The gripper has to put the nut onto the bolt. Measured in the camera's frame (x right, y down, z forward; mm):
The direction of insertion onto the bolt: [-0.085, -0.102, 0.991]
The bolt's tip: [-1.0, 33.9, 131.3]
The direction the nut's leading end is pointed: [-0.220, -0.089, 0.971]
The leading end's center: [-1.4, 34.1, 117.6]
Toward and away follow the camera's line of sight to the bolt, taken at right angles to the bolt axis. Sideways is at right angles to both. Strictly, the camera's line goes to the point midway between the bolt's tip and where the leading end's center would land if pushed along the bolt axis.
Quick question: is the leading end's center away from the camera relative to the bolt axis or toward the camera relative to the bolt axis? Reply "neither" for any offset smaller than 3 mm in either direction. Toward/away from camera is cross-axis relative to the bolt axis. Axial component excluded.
neither
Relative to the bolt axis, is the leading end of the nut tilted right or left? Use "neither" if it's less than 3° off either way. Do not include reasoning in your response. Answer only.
left
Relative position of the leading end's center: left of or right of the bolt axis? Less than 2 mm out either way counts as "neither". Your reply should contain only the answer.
neither
